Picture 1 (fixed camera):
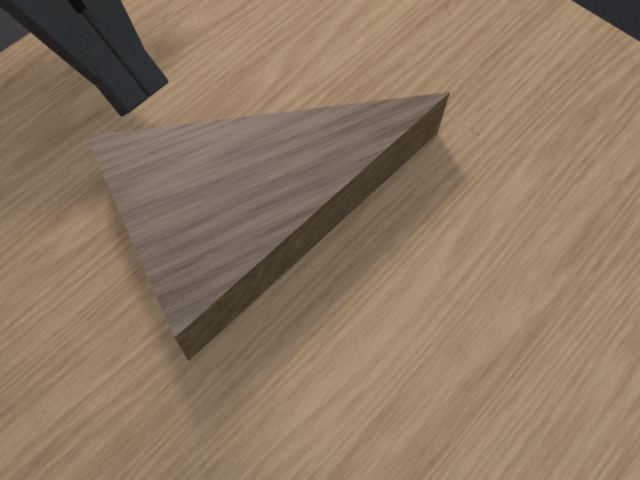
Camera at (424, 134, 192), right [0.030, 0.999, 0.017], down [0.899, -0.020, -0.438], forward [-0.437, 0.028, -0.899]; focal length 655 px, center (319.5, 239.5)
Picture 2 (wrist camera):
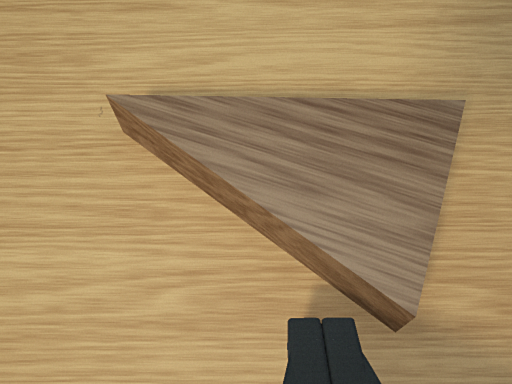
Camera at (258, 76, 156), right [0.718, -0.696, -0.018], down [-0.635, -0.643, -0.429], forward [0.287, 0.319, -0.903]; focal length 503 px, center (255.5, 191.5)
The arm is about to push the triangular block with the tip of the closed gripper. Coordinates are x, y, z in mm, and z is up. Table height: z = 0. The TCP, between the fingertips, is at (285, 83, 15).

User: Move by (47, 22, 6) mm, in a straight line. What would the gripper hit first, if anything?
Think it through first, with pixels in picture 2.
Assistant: Path of the gripper's tip: (320, 334) to (372, 167)
Height above the table: 15 mm to 21 mm
After 10 mm, a finger hits the triangular block at (364, 282).
Answer: The triangular block
